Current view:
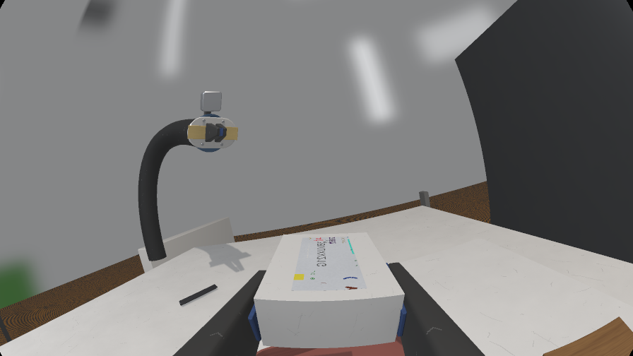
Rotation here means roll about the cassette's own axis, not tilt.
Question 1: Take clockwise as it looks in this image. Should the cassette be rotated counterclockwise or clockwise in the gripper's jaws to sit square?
Counterclockwise
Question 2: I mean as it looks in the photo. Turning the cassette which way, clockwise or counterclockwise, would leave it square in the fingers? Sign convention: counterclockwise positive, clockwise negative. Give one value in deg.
4
